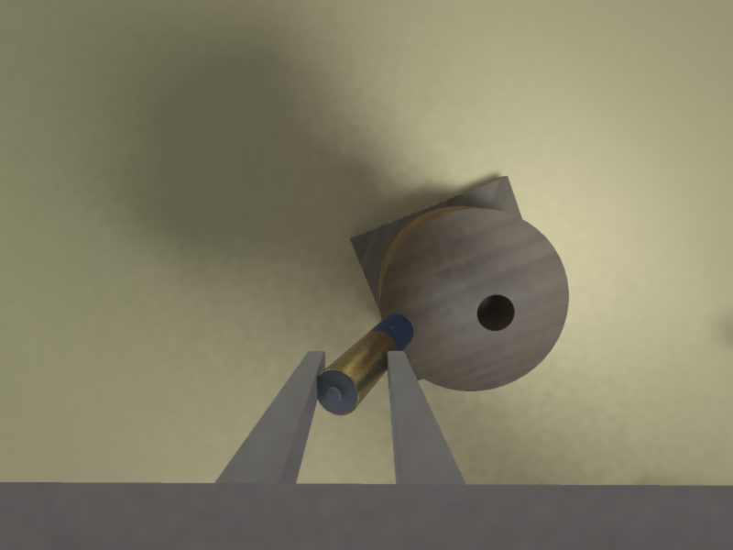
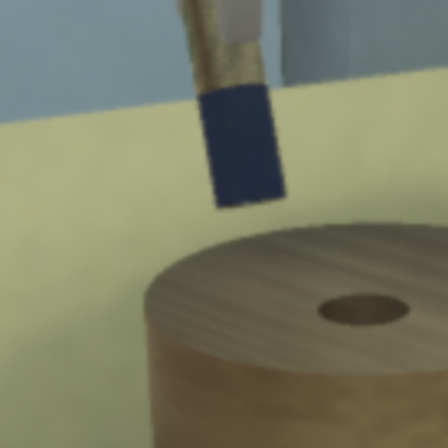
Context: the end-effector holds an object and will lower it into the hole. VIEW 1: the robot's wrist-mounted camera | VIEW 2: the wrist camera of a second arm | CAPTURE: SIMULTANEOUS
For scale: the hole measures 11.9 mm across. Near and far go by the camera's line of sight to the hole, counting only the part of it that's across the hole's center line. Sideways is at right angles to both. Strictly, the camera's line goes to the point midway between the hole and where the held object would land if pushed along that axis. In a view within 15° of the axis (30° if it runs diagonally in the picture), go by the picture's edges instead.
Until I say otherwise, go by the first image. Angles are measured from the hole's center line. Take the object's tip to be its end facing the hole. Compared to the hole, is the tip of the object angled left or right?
Right.
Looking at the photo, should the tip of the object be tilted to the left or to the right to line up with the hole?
To the left.
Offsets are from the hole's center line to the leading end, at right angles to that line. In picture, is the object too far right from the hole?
No
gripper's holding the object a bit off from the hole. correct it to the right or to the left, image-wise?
to the right
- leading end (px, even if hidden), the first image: (397, 330)
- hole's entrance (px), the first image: (495, 312)
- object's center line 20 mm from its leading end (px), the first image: (374, 353)
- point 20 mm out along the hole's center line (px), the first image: (516, 332)
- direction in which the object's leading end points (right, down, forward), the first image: [0.36, -0.18, 0.91]
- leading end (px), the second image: (251, 204)
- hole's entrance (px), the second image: (363, 309)
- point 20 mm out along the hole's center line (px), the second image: (360, 161)
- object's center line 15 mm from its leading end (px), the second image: (234, 103)
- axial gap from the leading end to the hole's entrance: 6 mm
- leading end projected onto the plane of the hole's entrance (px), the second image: (253, 245)
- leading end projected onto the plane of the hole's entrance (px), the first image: (396, 324)
